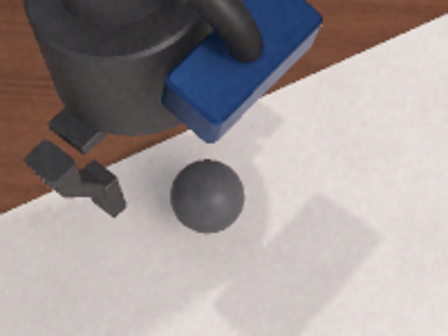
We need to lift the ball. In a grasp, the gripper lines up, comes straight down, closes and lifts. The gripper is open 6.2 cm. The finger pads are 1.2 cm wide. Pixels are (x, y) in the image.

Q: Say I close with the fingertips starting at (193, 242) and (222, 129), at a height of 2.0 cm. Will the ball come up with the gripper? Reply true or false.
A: true
